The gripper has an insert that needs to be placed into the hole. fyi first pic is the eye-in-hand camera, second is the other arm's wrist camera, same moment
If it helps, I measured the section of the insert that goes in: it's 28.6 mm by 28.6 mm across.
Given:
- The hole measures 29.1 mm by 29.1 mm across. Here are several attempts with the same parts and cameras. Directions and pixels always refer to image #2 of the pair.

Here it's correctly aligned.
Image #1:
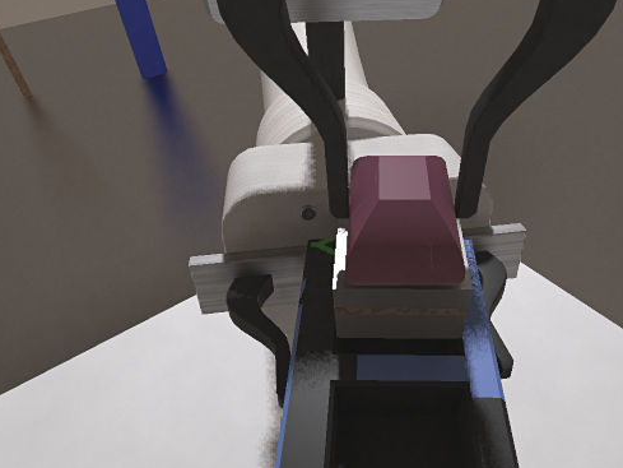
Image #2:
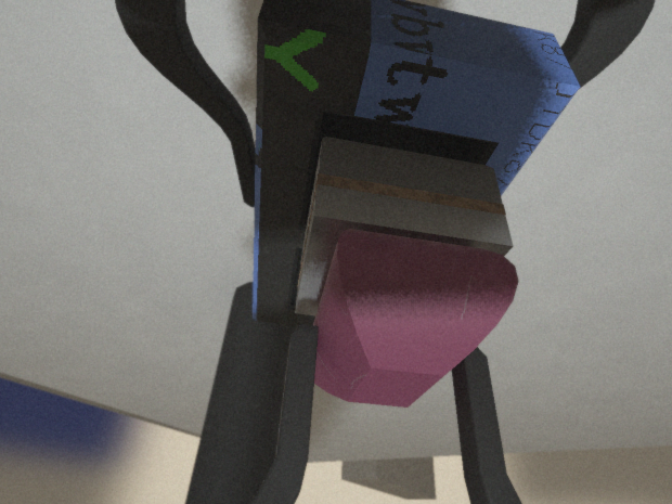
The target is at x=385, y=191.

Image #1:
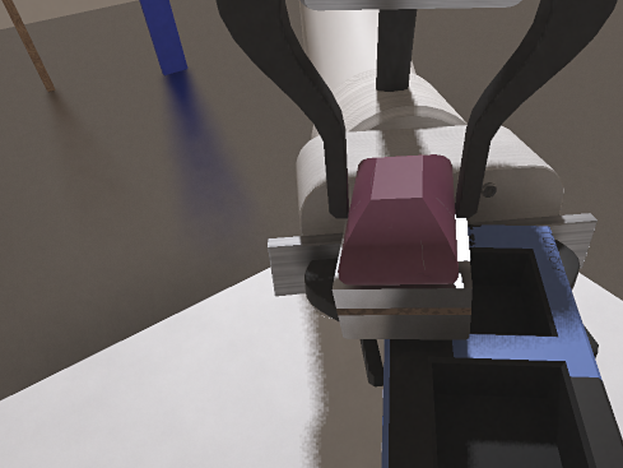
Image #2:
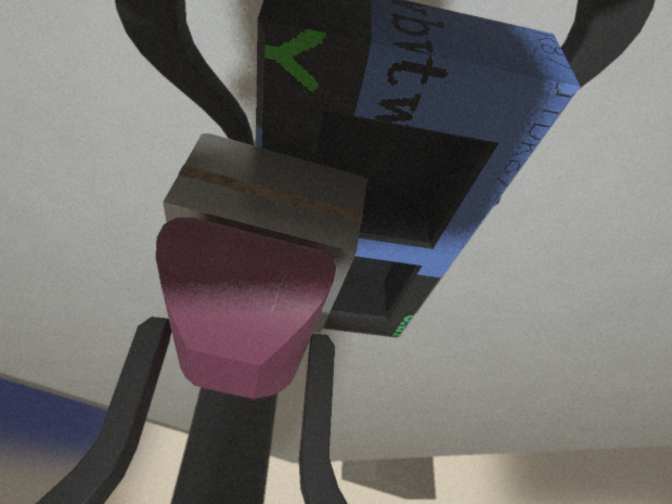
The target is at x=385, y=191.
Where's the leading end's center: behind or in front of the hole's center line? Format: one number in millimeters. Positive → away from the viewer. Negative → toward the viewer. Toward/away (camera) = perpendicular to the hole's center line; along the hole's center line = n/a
4.1
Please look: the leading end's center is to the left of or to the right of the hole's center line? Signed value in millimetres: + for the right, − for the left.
-20.7
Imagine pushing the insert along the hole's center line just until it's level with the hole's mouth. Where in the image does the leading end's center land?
x=280, y=197
